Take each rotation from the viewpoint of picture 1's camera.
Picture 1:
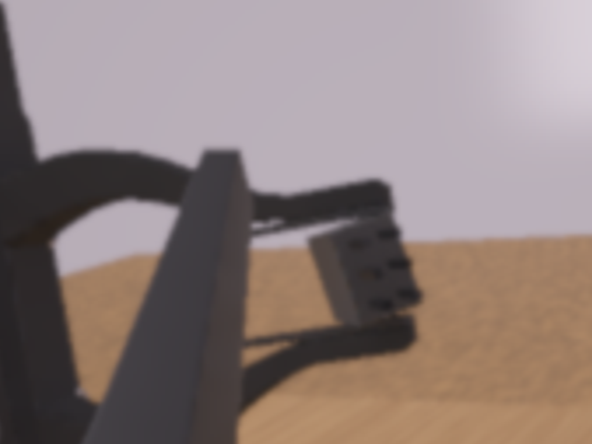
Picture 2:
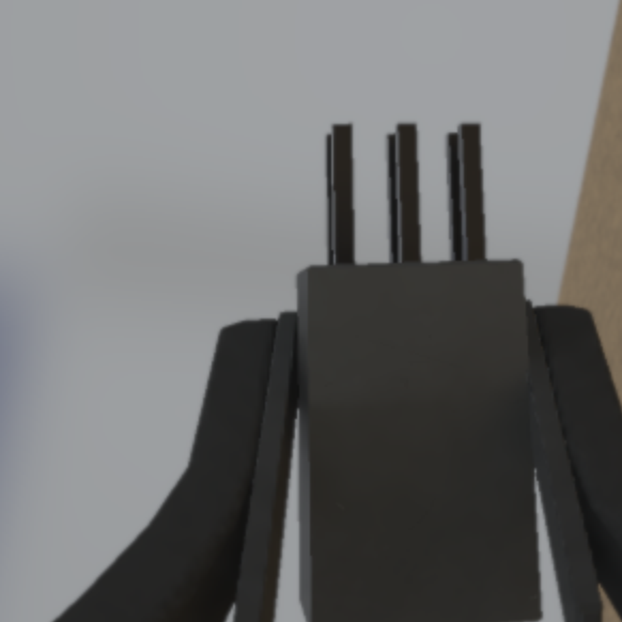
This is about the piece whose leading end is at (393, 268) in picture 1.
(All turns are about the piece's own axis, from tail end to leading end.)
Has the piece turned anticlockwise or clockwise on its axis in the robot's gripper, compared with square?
anticlockwise

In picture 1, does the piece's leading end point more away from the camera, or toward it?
toward

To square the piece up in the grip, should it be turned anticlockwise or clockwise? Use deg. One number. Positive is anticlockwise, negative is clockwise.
-9.3
